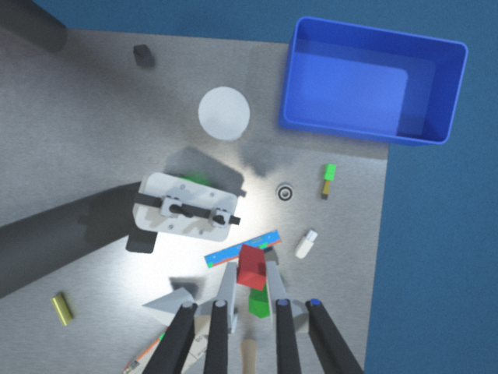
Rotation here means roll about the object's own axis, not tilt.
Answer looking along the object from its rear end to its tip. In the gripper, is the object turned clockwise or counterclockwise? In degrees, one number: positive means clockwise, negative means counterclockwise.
19
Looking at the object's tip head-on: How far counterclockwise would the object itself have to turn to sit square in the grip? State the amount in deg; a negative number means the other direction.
-19
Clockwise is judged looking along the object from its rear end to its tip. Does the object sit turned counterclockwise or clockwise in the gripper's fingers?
clockwise
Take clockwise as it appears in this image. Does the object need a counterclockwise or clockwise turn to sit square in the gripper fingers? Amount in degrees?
counterclockwise, 19°
